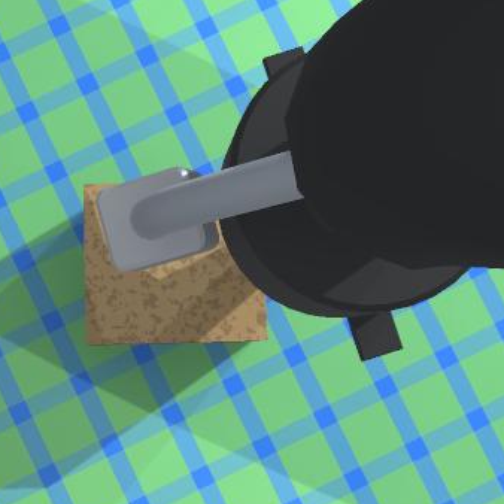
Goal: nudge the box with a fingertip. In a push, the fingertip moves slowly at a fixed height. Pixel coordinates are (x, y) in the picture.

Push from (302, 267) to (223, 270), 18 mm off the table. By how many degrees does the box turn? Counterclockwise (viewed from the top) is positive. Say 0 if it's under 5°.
0
